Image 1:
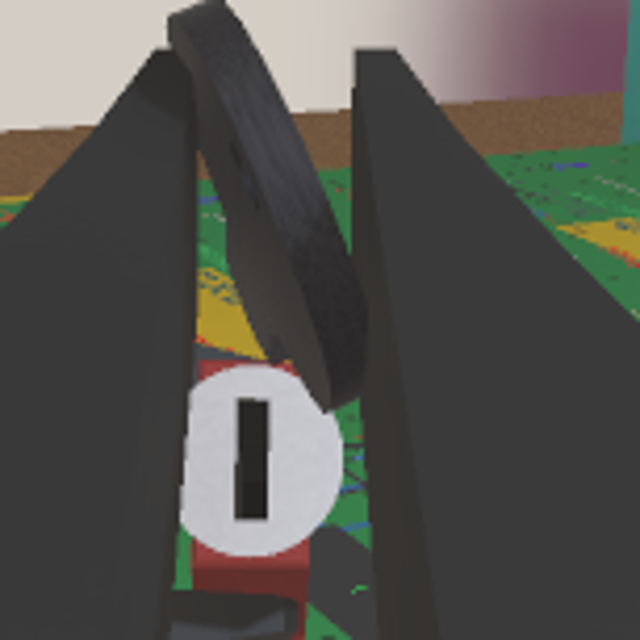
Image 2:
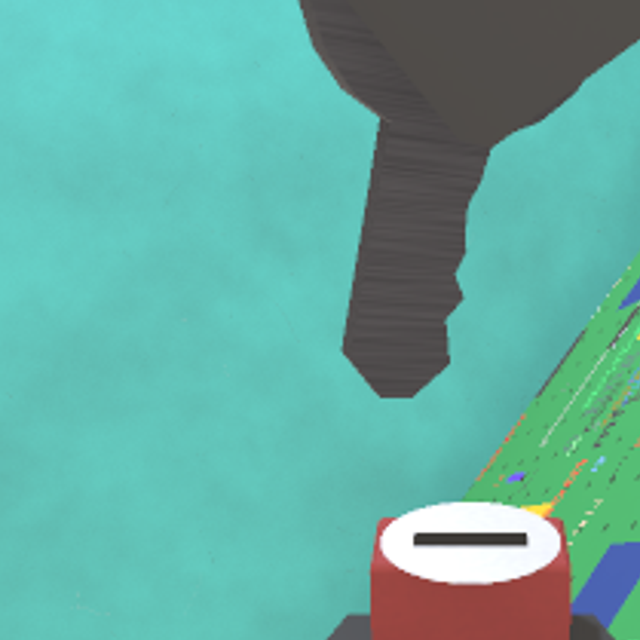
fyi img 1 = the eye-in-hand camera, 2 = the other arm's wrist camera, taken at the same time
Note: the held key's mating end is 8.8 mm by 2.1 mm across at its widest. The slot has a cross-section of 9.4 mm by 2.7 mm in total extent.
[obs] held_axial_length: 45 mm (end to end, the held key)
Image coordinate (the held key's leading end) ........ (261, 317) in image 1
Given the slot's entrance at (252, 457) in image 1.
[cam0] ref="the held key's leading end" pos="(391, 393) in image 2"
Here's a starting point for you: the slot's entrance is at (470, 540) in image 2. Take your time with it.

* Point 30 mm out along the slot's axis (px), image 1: (247, 305)
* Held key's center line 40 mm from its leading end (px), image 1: (269, 166)
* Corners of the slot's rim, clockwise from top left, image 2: (414, 533), (527, 533), (528, 547), (412, 547)
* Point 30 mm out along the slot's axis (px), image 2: (470, 176)
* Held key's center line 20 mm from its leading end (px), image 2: (435, 144)
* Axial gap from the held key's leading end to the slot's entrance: 13 mm
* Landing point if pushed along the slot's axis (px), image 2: (394, 536)
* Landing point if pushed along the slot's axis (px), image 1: (261, 378)

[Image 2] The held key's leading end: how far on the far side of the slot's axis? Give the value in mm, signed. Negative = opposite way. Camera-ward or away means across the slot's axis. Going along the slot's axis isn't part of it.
+1

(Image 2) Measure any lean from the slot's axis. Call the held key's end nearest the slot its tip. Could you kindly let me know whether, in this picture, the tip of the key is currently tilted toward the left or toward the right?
The tip is tilted toward the left.

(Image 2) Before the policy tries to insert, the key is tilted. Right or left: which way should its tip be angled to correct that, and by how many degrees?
Right, 11 degrees

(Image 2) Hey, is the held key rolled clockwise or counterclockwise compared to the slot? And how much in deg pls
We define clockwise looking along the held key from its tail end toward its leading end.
Counterclockwise, 25 degrees

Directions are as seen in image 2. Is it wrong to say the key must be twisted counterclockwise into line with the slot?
Yes

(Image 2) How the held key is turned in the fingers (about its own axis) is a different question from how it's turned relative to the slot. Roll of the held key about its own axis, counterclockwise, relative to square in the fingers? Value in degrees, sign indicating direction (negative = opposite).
+24

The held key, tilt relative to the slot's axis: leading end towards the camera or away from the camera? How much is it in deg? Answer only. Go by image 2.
Towards, 1 degree

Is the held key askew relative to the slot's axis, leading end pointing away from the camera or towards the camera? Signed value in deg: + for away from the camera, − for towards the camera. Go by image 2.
-1

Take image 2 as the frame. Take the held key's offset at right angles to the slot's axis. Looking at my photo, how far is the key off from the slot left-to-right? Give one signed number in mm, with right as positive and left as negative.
-6 mm

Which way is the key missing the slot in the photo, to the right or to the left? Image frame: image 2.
It's missing it to the left.

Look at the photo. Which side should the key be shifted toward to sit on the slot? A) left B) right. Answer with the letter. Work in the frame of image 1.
A

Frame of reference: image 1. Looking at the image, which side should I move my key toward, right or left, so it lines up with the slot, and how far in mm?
Left, 1 mm
